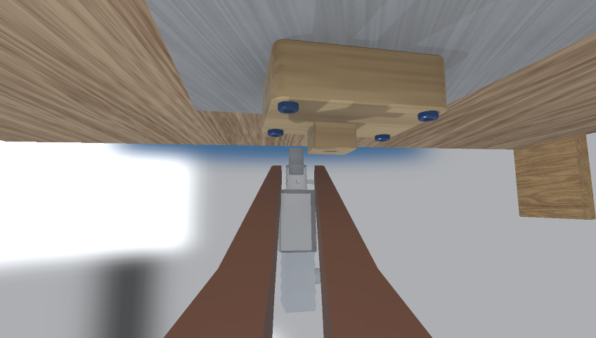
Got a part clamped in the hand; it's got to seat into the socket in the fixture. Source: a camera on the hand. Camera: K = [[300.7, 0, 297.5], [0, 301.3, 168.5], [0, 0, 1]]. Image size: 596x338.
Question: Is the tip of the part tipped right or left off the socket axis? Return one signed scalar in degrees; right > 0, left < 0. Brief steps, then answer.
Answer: Tip at (296,148)
50 mm back along its center line: (297,291)
If it were straight, that would be at (295,288)
The difference has a component of 2.4 px right
At about 2.88 px/mm, that's 2.4 / 2.88 = 0.8 mm
Its tail end leans asin(0.8 / 50) = 1° that way, so its tip points left
So: -1

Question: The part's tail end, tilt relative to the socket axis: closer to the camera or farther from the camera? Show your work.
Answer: Tip at (296,148)
50 mm back along its center line: (297,291)
If it were straight, that would be at (295,288)
The difference has a component of 3.4 px closer to the camera
At about 0.82 px/mm, that's 3.4 / 0.82 = 4.1 mm
Its tail end leans asin(4.1 / 50) = 5° that way, so its tip points farther from the camera
So: closer

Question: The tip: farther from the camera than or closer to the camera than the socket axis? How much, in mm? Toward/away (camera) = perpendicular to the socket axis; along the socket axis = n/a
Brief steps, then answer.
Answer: Tip at (296,148), socket at (331,151)
Gap along the axis ≈ 0.6 mm
Pushed straight in, it lands at (296,147)
Its miss has a component of 4.5 px closer to the camera
Scale that way ≈ 0.48 px/mm
Offset = 4.5 / 0.48 = 9.4 mm
So: closer, 9.4 mm
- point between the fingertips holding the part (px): (297,171)
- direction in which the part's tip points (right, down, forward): [-0.01, -0.98, 0.20]
